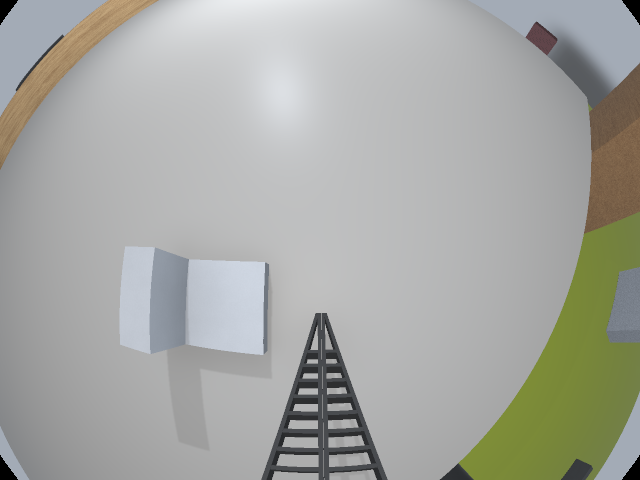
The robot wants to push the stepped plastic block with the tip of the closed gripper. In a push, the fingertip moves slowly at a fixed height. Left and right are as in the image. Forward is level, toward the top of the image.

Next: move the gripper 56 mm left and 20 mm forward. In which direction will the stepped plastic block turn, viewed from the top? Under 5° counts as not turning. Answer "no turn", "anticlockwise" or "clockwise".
anticlockwise
